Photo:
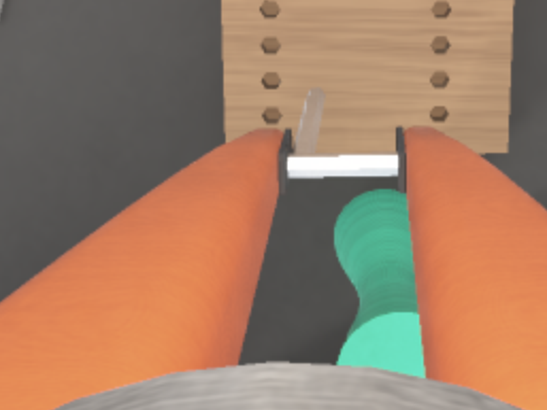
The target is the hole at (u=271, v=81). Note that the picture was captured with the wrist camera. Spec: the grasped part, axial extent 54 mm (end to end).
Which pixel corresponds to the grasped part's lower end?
(316, 95)

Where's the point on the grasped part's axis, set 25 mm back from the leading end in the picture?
(309, 124)

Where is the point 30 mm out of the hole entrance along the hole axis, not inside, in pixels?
(261, 116)

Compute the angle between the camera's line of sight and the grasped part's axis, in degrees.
15.0

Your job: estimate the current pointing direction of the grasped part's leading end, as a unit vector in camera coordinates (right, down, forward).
[-0.06, -0.20, 0.98]

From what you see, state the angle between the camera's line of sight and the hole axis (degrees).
14.9

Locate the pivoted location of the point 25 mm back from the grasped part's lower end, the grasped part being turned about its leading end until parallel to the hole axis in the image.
(314, 125)

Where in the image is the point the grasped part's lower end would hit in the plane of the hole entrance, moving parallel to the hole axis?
(316, 94)

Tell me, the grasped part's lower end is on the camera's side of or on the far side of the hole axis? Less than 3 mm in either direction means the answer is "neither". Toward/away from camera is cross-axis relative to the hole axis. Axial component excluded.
neither

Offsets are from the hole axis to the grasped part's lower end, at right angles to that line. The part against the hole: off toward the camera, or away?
away

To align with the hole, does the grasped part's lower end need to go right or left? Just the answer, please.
Left

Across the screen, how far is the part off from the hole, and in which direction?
11.2 mm to the right

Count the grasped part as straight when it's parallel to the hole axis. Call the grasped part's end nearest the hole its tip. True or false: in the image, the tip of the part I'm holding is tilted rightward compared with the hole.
True

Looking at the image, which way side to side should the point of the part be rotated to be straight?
Left

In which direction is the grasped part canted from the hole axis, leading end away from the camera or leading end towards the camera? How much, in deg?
0.3 deg away

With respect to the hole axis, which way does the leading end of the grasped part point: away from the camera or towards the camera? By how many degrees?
0.3 deg away

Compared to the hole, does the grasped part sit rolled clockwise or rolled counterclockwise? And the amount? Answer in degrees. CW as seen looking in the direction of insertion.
Can't tell exactly from this view: somewhere between 15.0 deg clockwise and 13.0 deg counterclockwise. A closer look or another angle would help.
